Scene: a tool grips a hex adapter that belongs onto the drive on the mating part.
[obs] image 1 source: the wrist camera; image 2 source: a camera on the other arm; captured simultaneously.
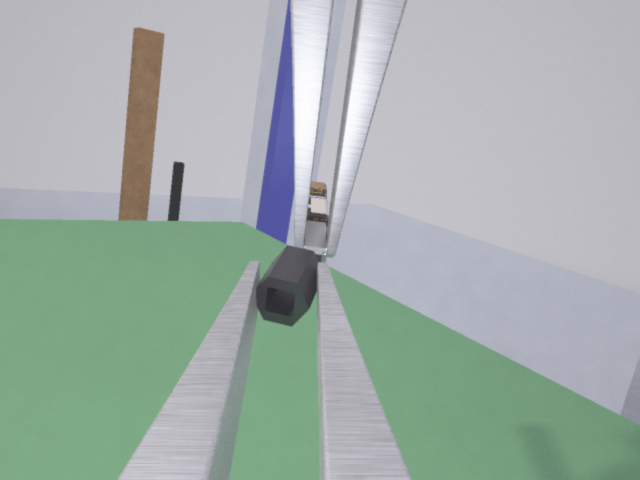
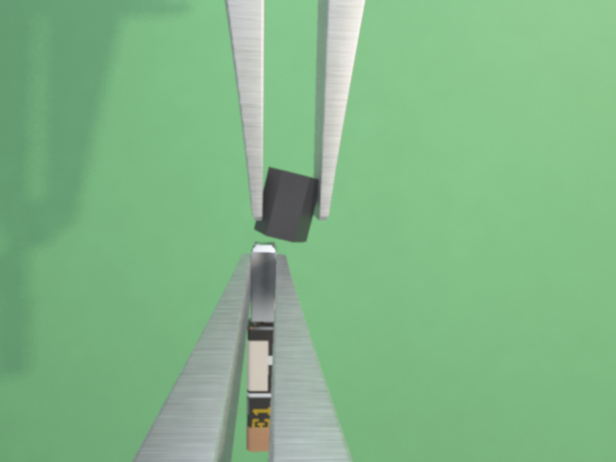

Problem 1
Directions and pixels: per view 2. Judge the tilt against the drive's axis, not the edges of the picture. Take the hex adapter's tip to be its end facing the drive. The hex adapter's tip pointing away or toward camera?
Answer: toward
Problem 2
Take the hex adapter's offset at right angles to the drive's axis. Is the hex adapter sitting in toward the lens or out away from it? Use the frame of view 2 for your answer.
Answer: out
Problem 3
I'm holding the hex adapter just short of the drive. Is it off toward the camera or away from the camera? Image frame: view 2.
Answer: It's off away from the camera.
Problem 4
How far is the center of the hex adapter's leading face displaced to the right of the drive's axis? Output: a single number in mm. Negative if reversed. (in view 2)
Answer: +6
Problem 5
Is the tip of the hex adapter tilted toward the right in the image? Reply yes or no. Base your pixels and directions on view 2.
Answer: no
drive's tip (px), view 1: [314, 260]
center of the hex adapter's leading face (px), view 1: [298, 268]
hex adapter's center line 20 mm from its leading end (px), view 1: [283, 295]
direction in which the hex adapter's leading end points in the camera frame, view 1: [0.21, -0.43, 0.88]
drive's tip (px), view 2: [264, 243]
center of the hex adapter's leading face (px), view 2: [280, 236]
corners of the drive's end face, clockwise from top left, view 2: [254, 241], [274, 241], [274, 246], [253, 245]
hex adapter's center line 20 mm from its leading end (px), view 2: [292, 185]
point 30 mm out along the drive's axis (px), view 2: [265, 163]
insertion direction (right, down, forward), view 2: [-0.03, 0.98, 0.20]
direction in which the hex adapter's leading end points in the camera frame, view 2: [-0.24, 0.96, 0.11]
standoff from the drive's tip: 2 mm
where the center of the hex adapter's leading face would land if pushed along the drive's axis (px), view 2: [279, 242]
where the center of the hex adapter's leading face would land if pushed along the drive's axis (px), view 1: [298, 265]
